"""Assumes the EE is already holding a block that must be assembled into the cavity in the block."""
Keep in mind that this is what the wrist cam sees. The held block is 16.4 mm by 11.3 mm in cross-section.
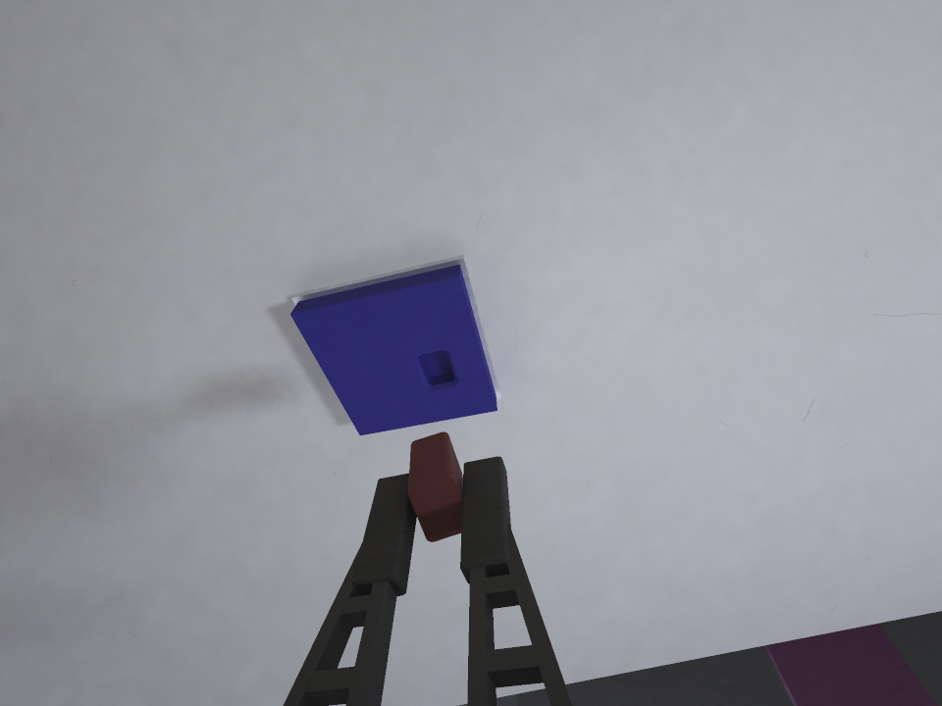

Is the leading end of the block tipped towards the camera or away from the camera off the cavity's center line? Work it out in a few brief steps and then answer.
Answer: If it were straight, the block would be seen about 50° from end-on
It's seen about 31° from end-on
Its tail end leans 50 - 31 = 19° towards the camera, so its leading end points away from the camera
Final answer: away
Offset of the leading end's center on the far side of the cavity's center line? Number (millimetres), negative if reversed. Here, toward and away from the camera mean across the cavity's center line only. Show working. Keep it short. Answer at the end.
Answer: Leading end at (437, 460), cavity at (436, 370)
Gap along the axis ≈ 56.6 mm
Pushed straight in, it lands at (444, 347)
Its miss has a component of 23.9 px towards the camera
Scale that way ≈ 1.96 px/mm
Offset = 23.9 / 1.96 = 12.2 mm
Final answer: -12.2
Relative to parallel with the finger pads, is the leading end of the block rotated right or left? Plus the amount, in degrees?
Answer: 10° left
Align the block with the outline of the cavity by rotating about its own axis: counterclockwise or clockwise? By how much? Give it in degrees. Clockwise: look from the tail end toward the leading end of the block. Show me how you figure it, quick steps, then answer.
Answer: Across its leading end, its midline runs from (418, 466) to (455, 454)
Matched to the cavity, that would run from (418, 465) to (455, 454)
So it's rolled about 2° counterclockwise
Final answer: 2° clockwise
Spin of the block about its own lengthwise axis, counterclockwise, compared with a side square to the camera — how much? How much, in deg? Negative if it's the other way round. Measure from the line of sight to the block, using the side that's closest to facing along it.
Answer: 15
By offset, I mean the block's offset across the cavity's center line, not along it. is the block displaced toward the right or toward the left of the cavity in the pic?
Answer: toward the right
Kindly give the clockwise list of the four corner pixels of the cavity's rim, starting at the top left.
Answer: (416, 357), (445, 351), (456, 383), (428, 388)
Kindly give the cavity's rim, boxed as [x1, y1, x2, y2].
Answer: [416, 351, 456, 388]
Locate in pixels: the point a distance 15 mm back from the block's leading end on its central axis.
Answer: (438, 491)
